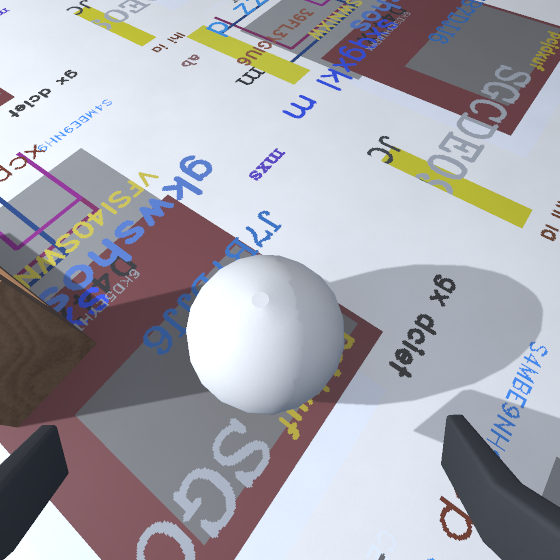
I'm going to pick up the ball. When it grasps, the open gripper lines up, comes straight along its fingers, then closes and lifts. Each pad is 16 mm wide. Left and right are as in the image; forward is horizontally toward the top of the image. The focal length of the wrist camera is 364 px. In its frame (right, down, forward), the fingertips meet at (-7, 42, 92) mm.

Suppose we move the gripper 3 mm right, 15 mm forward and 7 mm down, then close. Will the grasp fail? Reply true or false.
true

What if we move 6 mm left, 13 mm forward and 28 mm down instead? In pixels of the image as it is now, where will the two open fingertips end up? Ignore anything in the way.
(101, 413) and (387, 405)

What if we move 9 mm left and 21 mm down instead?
(72, 454) and (388, 446)
